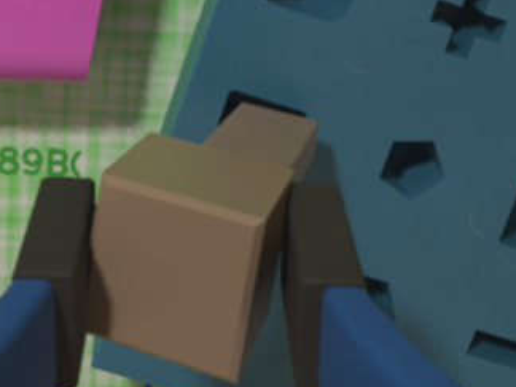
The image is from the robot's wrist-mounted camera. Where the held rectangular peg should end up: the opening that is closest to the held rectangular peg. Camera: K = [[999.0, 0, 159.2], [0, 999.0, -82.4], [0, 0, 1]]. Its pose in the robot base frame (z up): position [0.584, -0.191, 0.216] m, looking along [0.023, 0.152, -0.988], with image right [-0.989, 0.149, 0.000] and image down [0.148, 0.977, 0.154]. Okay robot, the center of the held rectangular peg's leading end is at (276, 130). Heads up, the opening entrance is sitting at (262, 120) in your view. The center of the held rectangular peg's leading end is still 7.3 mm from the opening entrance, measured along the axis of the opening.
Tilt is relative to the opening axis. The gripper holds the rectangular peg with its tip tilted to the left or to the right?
The tip is tilted to the right.
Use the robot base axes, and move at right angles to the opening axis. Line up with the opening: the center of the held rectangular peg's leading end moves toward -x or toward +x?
+x
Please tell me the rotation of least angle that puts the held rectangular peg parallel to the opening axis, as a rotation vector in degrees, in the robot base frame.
[-7, -17, 0]
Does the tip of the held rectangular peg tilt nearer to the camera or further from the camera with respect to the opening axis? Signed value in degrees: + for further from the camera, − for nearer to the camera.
10
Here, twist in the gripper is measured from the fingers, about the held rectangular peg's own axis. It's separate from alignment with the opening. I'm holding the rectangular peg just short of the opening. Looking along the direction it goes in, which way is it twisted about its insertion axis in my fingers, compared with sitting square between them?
Clockwise
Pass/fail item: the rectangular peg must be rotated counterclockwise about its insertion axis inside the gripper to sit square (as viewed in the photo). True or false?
True
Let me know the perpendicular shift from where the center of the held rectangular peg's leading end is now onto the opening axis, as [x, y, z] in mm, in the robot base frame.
[2.0, 0.2, 0.0]
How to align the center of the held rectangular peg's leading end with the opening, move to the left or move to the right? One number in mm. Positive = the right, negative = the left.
-2
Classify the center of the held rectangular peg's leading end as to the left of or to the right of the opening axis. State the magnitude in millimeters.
Right, 2 mm
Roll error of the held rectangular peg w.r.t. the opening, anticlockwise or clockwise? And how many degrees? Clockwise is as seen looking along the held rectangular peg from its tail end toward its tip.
Anticlockwise, 9°
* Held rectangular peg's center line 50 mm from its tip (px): (209, 221)
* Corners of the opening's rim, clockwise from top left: (230, 88), (308, 113), (294, 152), (216, 127)
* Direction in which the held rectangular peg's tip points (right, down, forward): [0.31, -0.07, 0.95]
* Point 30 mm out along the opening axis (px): (279, 181)
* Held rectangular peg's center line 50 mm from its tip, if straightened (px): (315, 253)
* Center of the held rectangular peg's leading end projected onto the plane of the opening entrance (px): (272, 118)
